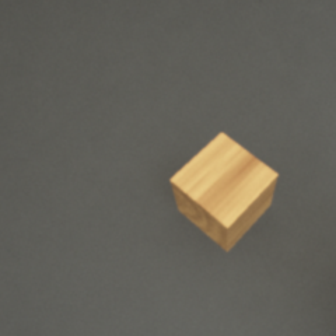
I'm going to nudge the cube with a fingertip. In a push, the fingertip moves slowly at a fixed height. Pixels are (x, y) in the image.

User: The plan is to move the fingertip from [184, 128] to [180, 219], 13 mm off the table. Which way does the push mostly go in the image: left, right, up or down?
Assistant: down

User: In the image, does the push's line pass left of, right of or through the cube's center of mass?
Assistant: Left of it

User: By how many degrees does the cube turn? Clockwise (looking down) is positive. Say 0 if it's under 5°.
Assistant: -32
